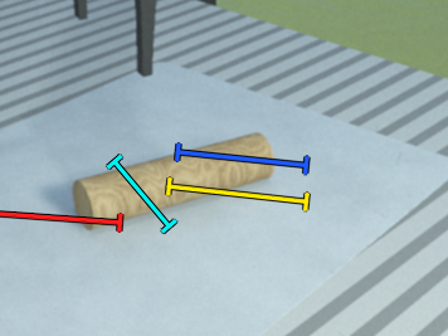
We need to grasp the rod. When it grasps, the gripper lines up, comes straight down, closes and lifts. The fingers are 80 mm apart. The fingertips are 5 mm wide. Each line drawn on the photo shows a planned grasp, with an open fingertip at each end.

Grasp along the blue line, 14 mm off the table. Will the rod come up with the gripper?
No.
